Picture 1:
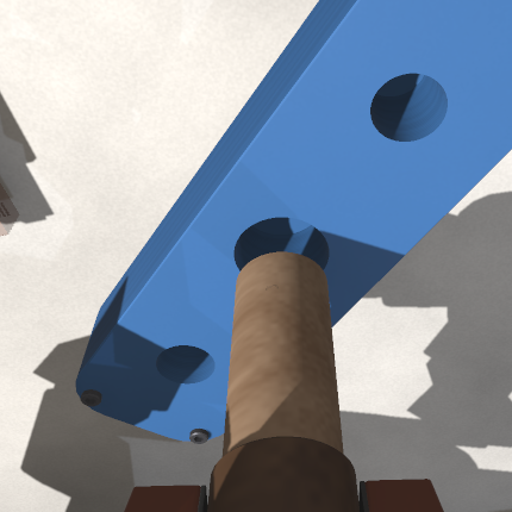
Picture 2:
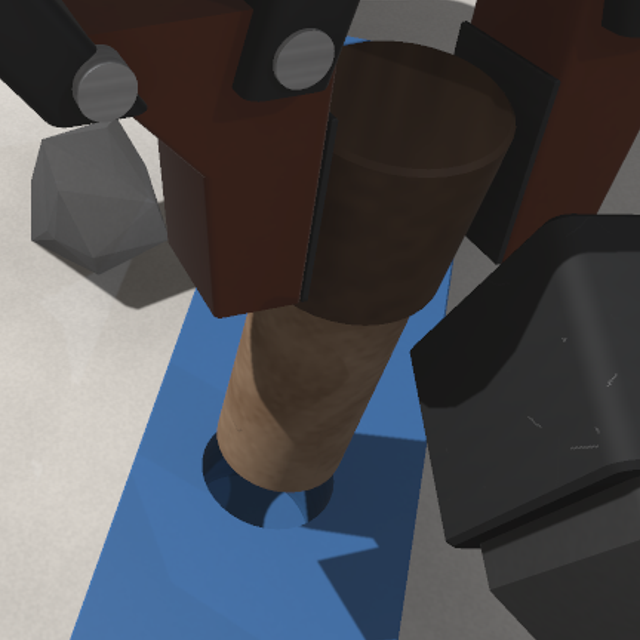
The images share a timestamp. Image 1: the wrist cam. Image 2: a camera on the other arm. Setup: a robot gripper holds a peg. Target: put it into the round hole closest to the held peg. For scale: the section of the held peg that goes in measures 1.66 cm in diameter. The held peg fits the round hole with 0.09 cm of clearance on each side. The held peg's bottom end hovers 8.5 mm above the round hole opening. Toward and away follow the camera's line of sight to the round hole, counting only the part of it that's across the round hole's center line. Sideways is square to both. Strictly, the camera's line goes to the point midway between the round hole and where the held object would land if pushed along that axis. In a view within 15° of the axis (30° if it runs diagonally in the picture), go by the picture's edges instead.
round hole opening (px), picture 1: (281,254)
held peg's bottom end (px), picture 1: (281,286)
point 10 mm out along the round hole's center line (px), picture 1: (282,292)
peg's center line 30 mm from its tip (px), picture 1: (283,439)
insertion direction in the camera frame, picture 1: [-0.03, -0.55, 0.84]
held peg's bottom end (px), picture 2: (279,438)
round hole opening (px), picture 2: (267,471)
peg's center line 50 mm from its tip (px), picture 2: (384,152)
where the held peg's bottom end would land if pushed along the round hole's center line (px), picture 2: (267,471)
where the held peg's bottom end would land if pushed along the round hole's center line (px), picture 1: (281,254)
